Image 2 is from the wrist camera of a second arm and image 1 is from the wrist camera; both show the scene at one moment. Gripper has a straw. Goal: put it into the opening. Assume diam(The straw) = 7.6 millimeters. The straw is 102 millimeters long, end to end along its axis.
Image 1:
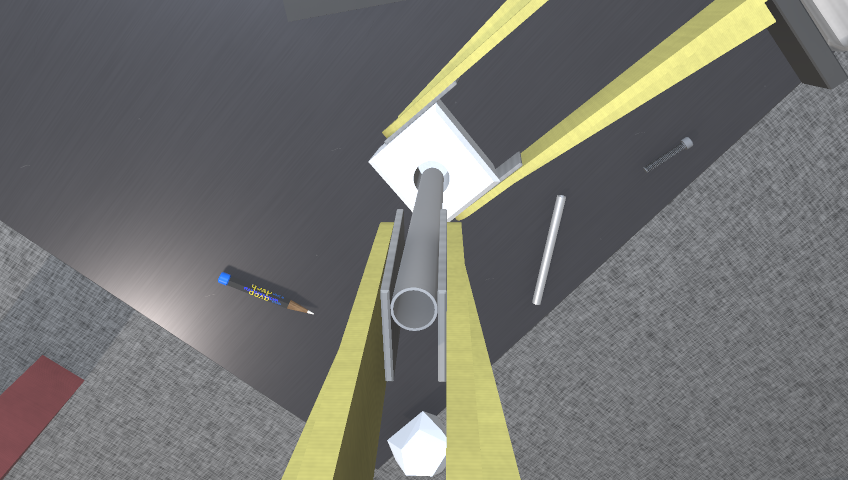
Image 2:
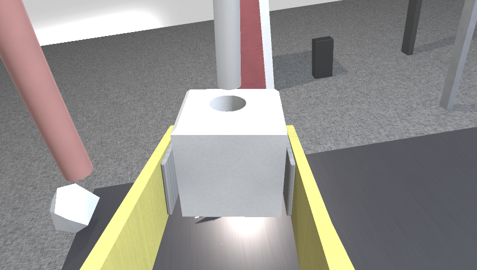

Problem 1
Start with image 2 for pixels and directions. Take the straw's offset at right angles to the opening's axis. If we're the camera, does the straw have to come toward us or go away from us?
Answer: away from us

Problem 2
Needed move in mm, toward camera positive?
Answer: -1 mm

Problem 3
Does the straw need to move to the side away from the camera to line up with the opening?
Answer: Yes

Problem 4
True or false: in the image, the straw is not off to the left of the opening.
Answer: True
